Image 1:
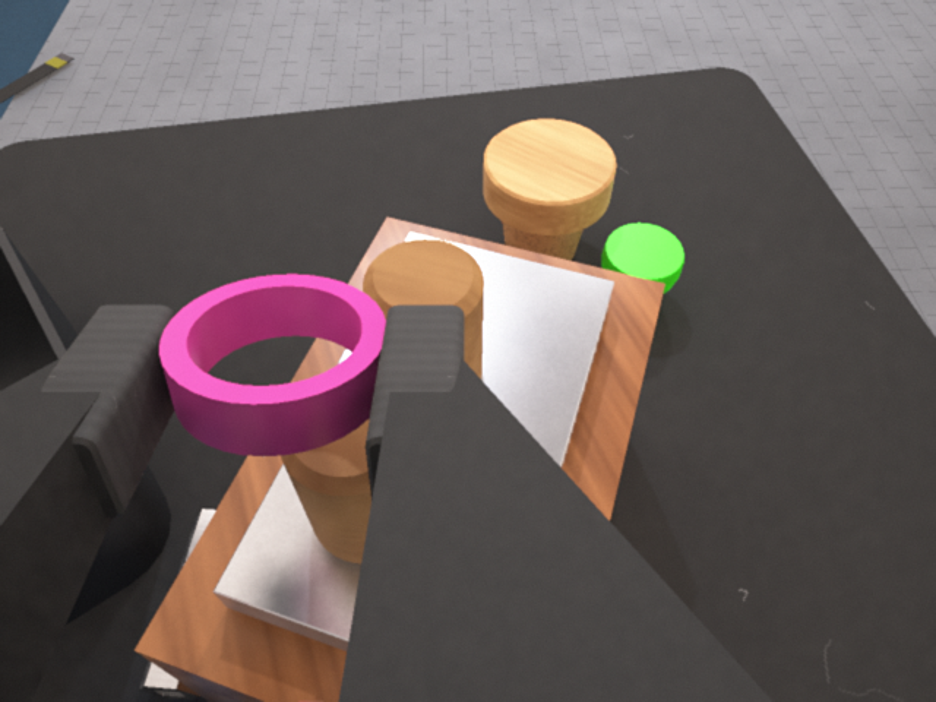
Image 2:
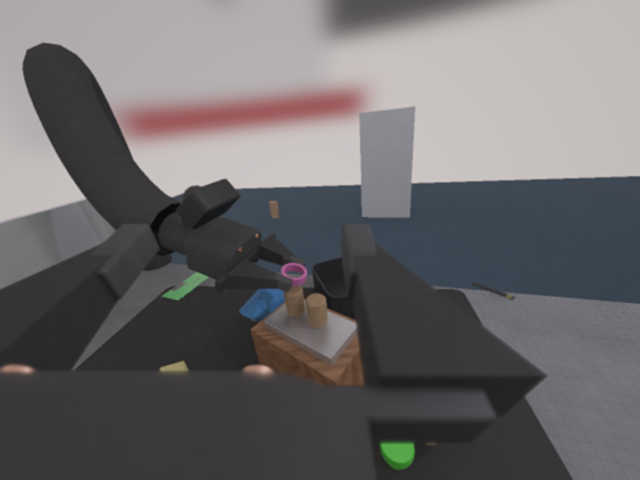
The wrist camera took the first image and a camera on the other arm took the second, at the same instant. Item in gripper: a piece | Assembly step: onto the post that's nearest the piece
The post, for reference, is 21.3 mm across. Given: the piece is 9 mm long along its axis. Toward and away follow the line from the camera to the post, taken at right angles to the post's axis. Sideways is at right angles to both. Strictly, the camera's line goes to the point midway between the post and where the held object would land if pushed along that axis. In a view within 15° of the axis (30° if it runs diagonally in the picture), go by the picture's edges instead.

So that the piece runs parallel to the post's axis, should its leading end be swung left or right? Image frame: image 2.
right

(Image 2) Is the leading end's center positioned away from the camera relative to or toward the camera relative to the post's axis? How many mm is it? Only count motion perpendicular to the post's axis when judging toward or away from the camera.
away, 6.3 mm

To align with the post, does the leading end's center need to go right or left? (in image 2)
left

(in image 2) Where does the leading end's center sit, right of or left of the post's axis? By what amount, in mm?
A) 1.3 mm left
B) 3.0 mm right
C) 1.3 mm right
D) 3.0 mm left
B

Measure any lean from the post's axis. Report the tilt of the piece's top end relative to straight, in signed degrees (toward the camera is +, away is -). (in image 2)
+10°

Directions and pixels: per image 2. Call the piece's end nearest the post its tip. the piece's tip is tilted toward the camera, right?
no
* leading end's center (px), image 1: (284, 383)
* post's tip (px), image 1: (347, 423)
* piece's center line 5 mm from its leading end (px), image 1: (279, 353)
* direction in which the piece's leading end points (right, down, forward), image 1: [-0.04, 0.80, 0.60]
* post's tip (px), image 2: (292, 289)
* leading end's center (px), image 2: (293, 277)
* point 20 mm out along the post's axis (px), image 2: (290, 274)
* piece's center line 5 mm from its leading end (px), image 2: (294, 273)
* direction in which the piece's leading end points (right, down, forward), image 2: [-0.16, 0.84, 0.53]
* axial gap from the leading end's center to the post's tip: 11.5 mm
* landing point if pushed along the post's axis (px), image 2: (294, 285)
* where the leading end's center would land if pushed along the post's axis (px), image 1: (300, 426)

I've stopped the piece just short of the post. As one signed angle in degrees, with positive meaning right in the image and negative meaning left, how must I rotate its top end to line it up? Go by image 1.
-8°

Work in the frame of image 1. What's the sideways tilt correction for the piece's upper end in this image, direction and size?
Left, 8°
